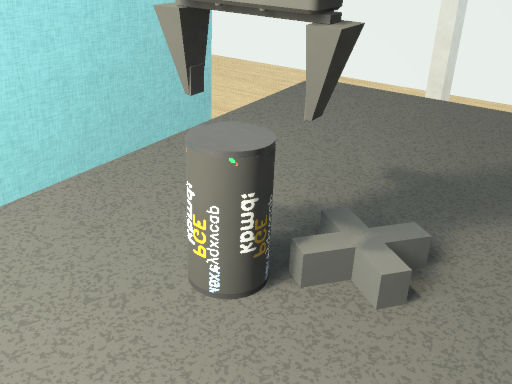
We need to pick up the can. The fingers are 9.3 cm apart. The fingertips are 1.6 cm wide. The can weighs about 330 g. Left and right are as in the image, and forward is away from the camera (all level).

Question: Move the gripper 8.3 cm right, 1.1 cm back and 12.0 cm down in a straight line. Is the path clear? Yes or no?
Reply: No
